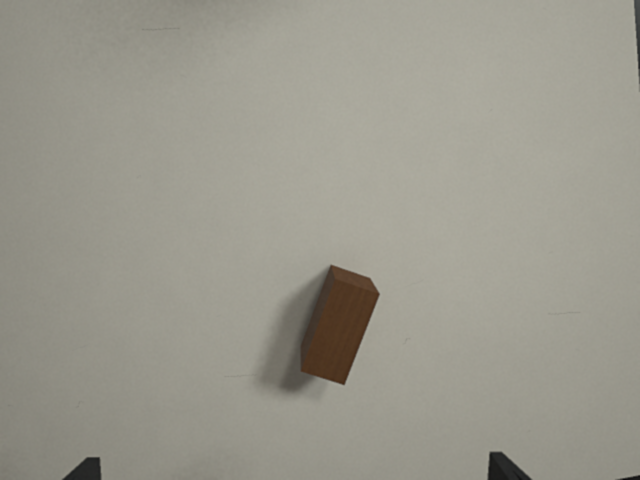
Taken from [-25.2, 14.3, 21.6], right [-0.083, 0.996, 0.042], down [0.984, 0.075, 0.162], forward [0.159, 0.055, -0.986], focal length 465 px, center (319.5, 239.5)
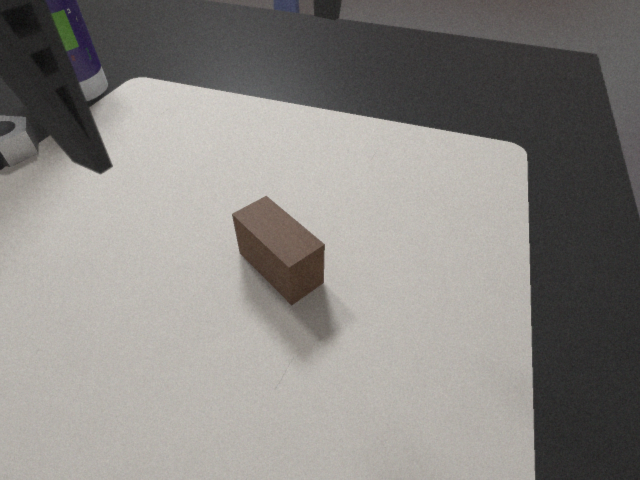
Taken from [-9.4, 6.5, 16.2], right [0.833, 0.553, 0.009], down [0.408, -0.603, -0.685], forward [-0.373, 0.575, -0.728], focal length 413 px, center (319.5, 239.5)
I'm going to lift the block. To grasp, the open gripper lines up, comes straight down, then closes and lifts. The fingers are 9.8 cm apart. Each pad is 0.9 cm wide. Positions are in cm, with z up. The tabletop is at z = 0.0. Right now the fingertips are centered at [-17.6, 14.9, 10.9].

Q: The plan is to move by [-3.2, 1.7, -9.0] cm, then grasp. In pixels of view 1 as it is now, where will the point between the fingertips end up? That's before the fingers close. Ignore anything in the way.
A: [344, 270]

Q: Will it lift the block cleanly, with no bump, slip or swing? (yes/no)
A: no
